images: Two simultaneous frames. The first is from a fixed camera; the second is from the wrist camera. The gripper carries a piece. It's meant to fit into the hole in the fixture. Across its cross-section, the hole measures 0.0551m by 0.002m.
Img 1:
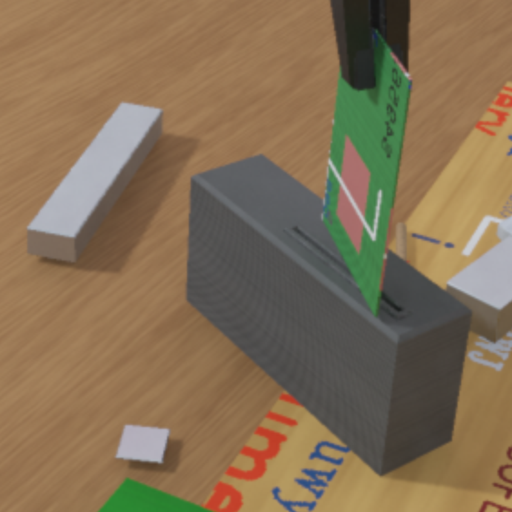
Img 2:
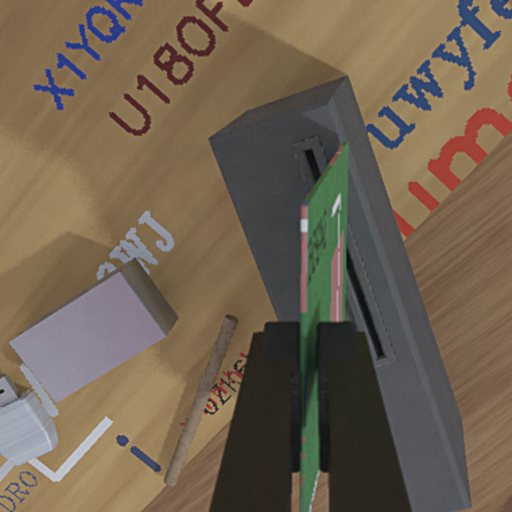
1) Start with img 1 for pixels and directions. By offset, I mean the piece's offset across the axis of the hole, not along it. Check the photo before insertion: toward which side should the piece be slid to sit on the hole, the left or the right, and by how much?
The left, 0.7 mm
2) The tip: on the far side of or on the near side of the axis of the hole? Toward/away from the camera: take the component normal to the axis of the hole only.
near side
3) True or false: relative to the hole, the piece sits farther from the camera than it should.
False
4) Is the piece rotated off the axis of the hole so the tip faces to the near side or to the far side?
far side
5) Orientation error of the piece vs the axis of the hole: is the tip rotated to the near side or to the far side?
far side
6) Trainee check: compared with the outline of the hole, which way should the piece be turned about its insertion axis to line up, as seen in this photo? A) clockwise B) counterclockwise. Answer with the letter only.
B
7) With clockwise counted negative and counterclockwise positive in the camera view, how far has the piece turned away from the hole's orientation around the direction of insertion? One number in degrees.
-20°
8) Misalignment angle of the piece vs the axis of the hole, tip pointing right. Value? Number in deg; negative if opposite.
-1
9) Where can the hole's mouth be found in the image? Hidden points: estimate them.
(346, 267)
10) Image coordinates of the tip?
(348, 266)
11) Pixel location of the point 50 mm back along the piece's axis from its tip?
(365, 137)
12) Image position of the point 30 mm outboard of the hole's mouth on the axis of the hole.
(354, 189)
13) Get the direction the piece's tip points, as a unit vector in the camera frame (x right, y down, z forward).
[-0.11, 0.85, 0.52]
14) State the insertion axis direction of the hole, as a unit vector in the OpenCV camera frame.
[-0.09, 0.87, 0.48]
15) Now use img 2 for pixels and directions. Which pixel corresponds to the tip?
(344, 253)
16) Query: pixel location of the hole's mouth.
(345, 257)
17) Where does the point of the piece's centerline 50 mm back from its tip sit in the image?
(325, 312)
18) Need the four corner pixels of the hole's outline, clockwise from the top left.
(304, 153), (312, 150), (383, 354), (376, 356)
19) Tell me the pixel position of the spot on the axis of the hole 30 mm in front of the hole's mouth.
(335, 295)
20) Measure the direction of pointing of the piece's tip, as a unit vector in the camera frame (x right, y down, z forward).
[0.09, -0.30, 0.95]
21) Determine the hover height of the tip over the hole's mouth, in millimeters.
1.3 mm
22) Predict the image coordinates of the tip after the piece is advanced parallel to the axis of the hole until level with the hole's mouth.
(344, 251)
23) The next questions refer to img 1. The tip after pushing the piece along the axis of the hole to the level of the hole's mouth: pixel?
(348, 269)
